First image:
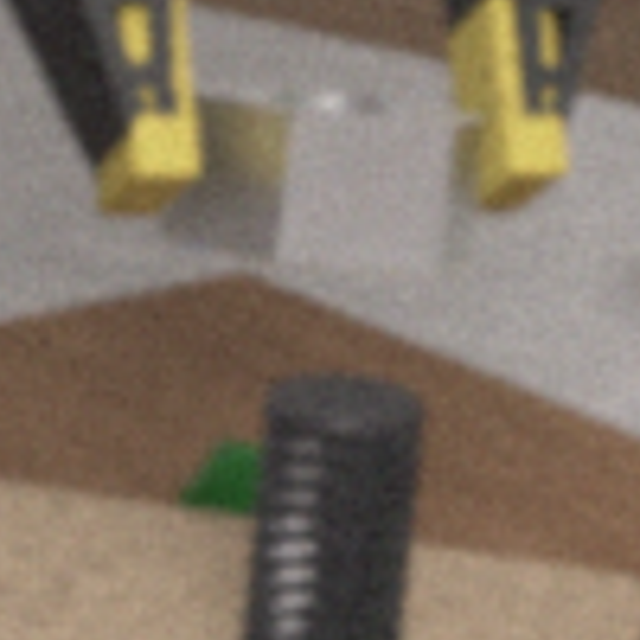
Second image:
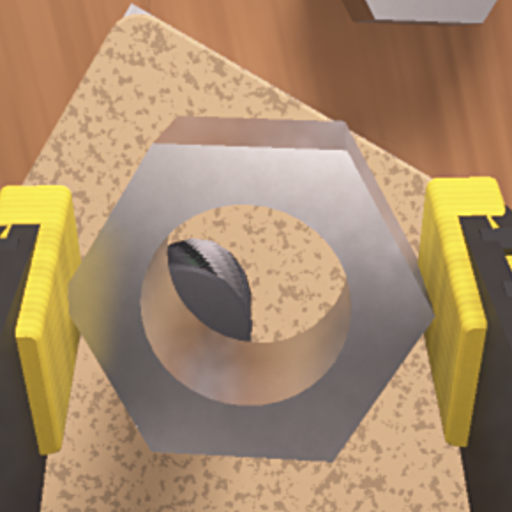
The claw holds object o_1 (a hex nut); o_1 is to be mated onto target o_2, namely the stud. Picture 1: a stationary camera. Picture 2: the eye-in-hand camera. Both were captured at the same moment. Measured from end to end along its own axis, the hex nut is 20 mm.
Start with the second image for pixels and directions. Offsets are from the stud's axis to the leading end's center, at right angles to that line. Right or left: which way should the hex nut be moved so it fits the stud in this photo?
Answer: left
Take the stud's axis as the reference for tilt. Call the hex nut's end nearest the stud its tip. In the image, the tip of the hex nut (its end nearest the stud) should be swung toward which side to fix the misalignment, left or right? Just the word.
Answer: left
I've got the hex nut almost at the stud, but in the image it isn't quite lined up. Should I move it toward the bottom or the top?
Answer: bottom
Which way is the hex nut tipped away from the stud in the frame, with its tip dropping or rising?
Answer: rising
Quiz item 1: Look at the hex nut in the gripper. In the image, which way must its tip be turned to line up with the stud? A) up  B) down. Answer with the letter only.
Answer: B
